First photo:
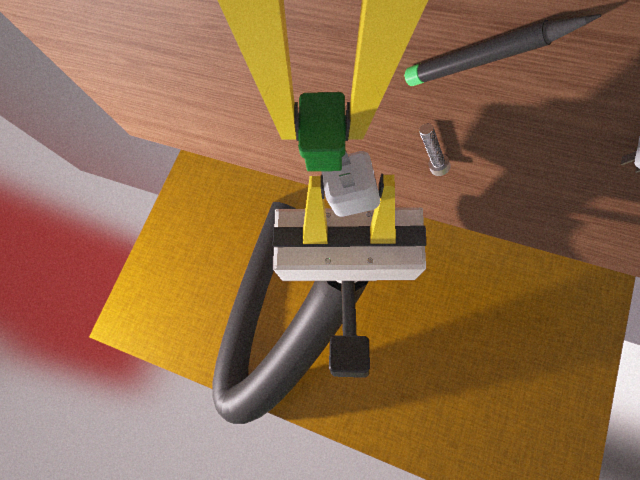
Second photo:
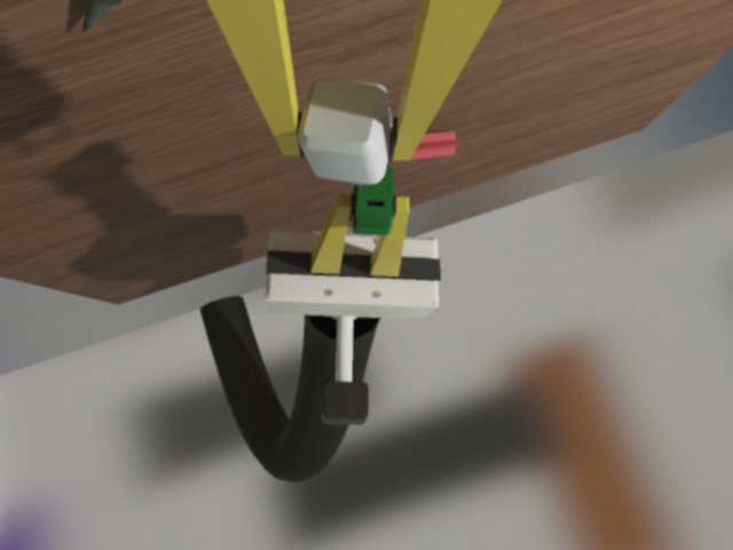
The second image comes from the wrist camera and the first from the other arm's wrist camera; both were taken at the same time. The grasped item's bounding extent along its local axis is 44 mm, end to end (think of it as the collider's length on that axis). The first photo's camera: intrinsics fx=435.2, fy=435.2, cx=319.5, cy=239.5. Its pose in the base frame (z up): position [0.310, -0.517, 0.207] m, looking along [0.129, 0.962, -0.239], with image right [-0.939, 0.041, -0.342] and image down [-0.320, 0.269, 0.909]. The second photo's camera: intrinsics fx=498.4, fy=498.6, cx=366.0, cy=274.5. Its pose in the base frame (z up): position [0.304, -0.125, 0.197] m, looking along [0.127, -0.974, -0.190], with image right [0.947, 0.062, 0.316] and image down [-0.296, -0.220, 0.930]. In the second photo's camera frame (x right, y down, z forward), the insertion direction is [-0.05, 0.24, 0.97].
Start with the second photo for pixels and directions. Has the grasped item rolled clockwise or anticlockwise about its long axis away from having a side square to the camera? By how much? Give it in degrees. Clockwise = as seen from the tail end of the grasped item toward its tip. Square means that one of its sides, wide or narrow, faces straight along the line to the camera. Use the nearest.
26.6 deg clockwise
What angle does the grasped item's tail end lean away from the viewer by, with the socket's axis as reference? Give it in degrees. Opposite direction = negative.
-1.5
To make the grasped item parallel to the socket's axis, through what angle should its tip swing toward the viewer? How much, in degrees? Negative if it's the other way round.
1.5
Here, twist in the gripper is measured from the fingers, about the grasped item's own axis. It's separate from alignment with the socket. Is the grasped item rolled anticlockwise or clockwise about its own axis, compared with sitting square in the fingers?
clockwise
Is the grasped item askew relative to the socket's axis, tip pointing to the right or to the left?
right
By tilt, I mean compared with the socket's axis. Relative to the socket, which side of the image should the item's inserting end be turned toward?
Left
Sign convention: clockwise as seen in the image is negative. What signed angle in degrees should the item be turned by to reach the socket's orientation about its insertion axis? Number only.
9.7
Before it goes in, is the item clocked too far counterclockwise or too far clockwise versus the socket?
clockwise
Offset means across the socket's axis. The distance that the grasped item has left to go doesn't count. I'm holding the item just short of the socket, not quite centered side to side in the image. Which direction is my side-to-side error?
Leftward.
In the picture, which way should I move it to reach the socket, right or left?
right
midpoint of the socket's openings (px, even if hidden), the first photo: (324, 147)
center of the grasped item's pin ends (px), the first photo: (342, 163)
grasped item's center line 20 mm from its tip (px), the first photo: (348, 178)
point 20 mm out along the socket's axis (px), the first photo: (325, 165)
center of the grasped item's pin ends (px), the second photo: (359, 169)
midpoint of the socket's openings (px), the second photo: (375, 190)
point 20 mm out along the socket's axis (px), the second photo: (379, 170)
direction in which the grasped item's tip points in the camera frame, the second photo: [0.12, 0.24, 0.96]
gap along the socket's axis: 19 mm
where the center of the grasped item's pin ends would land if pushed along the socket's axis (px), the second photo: (357, 188)
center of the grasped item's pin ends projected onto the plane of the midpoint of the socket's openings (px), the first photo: (342, 146)
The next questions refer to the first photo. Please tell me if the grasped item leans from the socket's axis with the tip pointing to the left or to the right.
left
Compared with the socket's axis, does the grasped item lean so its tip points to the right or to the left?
left
